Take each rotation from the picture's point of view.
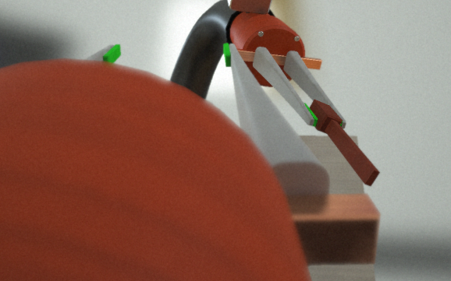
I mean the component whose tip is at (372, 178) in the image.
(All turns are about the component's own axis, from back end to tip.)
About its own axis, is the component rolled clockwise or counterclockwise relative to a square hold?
Clockwise
